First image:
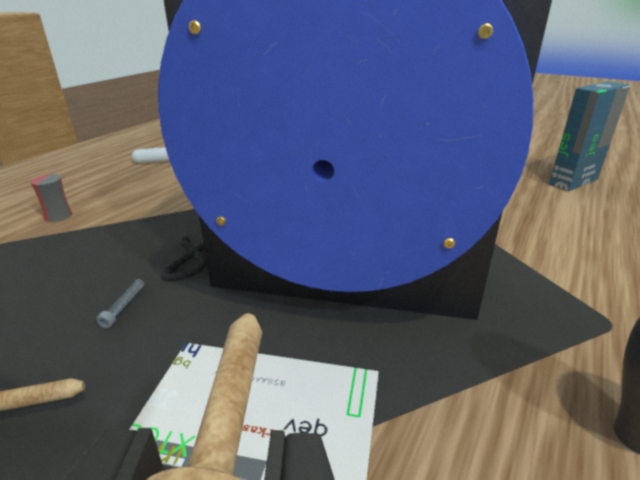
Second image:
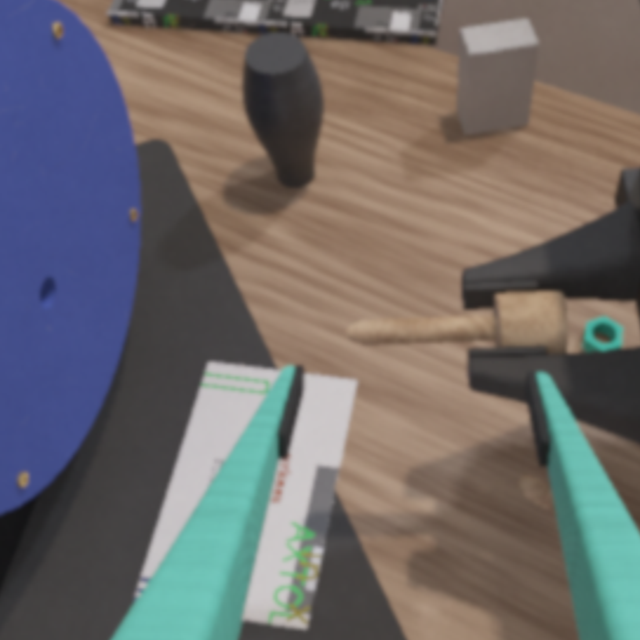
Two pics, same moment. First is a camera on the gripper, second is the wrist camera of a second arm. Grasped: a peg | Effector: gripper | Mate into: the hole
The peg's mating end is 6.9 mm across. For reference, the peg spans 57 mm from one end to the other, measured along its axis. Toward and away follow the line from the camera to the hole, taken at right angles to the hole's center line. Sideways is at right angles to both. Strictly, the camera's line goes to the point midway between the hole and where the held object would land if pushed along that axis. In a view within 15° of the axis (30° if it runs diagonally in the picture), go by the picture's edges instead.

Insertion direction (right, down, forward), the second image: [-0.99, -0.12, 0.11]
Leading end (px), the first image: (248, 319)
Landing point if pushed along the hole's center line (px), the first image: (323, 176)

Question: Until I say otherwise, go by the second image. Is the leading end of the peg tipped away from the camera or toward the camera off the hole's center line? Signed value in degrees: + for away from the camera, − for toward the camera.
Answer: -5

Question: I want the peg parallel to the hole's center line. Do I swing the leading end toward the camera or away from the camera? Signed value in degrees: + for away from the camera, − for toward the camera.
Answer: 5
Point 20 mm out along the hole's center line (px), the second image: (117, 300)

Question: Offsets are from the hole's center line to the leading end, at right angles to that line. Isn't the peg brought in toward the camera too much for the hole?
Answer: No

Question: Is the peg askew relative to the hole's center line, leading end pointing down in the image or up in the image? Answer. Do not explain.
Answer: Down

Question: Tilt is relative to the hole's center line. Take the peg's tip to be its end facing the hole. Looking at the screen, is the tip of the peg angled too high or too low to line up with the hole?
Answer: Too low
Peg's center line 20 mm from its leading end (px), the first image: (230, 392)
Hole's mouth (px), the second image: (48, 292)
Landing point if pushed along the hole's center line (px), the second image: (50, 297)
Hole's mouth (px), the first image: (323, 170)
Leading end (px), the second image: (347, 333)

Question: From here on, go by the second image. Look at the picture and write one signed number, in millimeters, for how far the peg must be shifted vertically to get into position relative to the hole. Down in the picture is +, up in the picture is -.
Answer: -1.2 mm

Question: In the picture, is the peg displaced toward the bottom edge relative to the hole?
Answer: Yes
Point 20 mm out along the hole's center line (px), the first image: (311, 192)
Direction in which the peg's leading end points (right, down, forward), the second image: [-1.00, 0.04, 0.03]
